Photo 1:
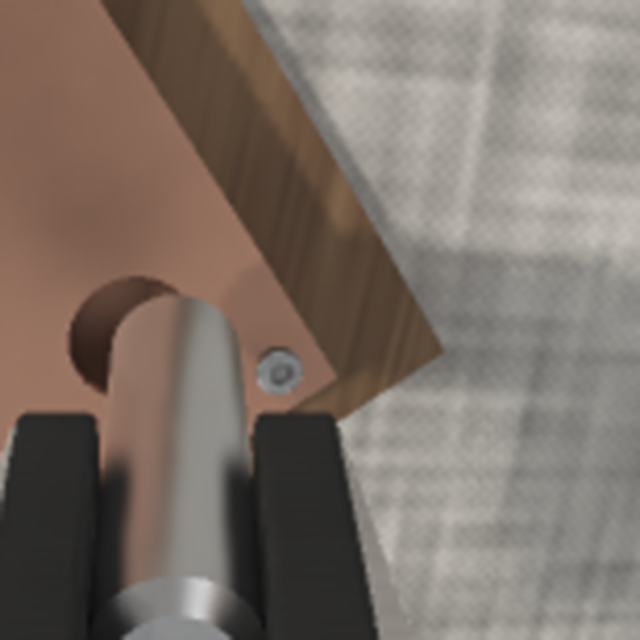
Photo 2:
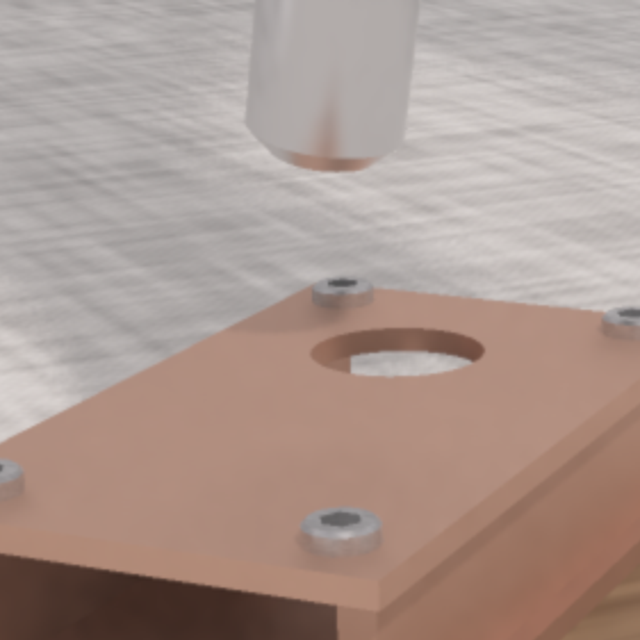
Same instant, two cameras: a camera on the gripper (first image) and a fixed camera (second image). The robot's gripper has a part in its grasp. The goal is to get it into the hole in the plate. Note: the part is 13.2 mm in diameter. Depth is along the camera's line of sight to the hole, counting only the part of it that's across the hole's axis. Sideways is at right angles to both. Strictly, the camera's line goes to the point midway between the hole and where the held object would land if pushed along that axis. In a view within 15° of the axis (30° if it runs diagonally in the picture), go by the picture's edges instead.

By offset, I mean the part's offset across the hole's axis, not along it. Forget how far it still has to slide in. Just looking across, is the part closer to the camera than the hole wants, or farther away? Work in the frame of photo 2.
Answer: closer
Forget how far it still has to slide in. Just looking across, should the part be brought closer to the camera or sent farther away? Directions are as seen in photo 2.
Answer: farther away
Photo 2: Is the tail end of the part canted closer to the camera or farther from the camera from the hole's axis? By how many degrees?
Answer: 9° closer
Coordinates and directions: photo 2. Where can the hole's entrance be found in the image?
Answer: (397, 351)
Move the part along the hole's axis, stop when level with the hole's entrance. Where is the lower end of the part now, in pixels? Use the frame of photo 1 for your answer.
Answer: (143, 288)
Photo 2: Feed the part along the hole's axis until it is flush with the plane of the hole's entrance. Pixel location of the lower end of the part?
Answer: (330, 359)
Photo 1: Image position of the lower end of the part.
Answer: (176, 347)
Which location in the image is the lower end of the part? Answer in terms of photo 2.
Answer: (322, 151)
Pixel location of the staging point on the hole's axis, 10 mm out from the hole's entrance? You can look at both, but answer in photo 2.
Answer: (394, 238)
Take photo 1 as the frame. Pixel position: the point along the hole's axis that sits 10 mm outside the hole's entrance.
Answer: (150, 372)
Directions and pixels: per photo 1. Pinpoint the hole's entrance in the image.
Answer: (133, 339)
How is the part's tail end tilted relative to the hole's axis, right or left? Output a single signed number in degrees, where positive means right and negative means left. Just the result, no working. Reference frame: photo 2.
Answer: +8
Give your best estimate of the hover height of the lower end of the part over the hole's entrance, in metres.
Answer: 0.018
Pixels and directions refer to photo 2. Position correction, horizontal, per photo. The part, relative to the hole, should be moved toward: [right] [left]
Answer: Right
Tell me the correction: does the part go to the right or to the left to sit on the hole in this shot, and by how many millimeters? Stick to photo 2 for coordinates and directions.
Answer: To the right, 6 millimeters
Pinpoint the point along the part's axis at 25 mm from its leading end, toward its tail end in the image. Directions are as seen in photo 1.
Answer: (176, 461)
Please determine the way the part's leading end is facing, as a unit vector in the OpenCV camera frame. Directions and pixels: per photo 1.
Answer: [0.00, -0.49, 0.87]
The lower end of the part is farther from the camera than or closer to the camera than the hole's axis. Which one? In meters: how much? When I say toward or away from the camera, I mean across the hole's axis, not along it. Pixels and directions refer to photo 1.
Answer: 0.005 m closer
